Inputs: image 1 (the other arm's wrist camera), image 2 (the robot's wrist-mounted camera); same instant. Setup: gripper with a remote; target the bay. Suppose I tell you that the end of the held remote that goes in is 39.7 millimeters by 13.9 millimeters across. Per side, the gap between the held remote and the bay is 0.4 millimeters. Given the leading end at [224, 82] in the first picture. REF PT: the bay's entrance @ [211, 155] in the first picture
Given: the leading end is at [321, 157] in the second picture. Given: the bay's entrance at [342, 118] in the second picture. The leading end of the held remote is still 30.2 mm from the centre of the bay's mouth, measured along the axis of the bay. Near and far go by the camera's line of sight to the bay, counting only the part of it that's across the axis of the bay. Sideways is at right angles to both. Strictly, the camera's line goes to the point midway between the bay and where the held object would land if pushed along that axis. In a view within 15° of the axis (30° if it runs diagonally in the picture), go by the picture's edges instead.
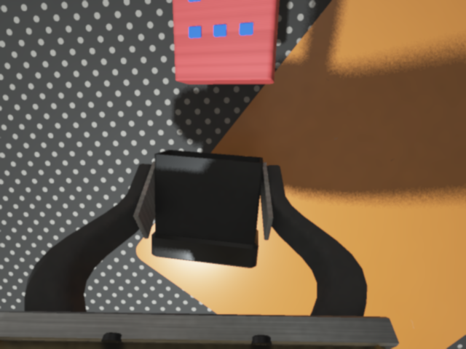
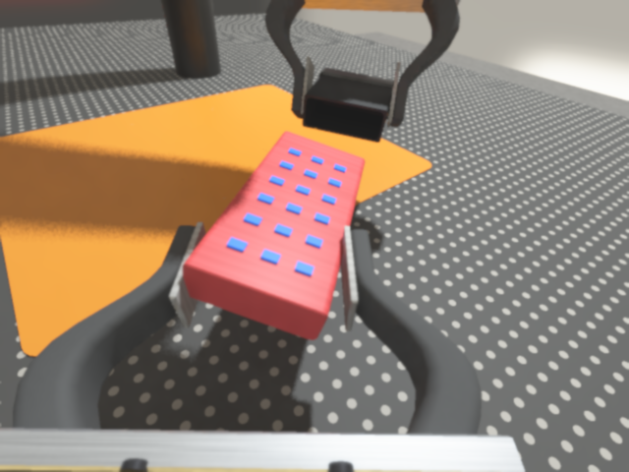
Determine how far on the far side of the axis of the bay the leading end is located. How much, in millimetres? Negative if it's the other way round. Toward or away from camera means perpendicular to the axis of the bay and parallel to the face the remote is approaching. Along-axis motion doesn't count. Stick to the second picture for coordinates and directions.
7.7
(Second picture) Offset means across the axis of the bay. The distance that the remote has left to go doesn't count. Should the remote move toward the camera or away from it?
toward
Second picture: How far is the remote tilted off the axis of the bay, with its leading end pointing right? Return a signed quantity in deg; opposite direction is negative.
-1
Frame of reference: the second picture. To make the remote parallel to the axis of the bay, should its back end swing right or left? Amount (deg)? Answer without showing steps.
left, 1°
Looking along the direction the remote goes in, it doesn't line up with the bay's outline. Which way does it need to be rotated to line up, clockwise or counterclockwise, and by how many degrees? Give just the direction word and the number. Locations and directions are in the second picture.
counterclockwise 9
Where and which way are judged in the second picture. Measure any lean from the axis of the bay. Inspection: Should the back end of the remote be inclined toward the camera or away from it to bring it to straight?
The back end should be inclined 3° away from the camera.
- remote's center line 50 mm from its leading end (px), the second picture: [292, 219]
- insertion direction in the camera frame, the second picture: [0.27, -0.65, 0.71]
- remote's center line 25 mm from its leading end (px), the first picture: [225, 13]
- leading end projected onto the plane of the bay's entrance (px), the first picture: [220, 154]
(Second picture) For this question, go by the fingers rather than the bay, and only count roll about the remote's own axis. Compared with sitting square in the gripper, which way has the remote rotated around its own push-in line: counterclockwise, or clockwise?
It has rotated clockwise, by 13 degrees.
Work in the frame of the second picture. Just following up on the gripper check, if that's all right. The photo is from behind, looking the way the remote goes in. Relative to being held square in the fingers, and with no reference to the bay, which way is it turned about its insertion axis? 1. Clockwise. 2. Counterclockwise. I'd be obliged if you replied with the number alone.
1
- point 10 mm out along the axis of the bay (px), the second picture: [338, 126]
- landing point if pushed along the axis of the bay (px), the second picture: [335, 131]
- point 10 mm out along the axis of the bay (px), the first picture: [212, 131]
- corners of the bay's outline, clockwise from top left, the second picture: [306, 96], [384, 112], [377, 140], [304, 124]
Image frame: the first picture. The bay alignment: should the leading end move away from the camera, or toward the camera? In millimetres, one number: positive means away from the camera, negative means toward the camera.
-6.6
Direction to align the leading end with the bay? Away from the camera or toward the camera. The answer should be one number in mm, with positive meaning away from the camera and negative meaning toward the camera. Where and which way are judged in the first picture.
-6.6
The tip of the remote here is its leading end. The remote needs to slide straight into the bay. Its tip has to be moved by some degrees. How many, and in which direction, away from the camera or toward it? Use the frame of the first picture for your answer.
2 degrees, toward the camera.
